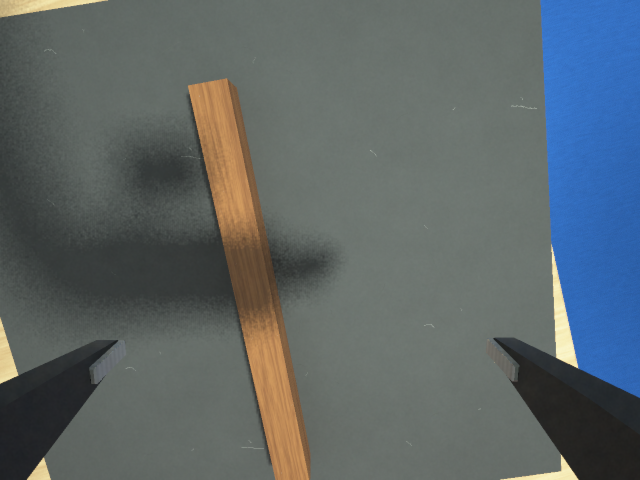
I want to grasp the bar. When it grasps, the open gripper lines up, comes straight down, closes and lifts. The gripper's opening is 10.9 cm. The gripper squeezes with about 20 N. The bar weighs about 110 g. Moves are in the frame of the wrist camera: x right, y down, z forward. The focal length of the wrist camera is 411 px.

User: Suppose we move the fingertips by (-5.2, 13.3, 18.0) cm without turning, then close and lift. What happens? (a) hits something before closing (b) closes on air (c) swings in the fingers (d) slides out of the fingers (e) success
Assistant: e

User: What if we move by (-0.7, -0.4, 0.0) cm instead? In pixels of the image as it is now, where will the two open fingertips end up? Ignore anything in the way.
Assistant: (103, 333) and (463, 331)

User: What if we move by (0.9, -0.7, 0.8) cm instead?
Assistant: (167, 317) and (504, 316)

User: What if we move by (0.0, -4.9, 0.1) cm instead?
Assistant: (127, 183) and (484, 183)

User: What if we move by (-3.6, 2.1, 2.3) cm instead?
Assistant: (57, 387) and (361, 385)

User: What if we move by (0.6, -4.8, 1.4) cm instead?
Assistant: (164, 194) and (488, 194)

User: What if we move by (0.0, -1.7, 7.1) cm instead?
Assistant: (196, 272) and (425, 271)

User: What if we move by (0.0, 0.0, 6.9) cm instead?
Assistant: (195, 308) and (427, 307)
